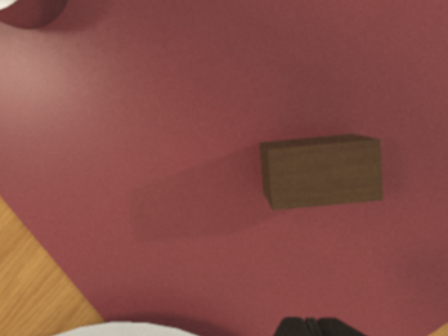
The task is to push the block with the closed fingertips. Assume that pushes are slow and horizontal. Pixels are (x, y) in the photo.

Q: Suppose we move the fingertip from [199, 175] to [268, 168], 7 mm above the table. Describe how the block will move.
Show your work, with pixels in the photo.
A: In the photo, it goes mostly right.
The center of mass is at [315, 168]. Projected to the push's height, it's at [309, 165].
The push's line passes through the center of mass.
Pushing right, through the center of mass, slides it with almost no turn.
Answer: It slides along with almost no turn.
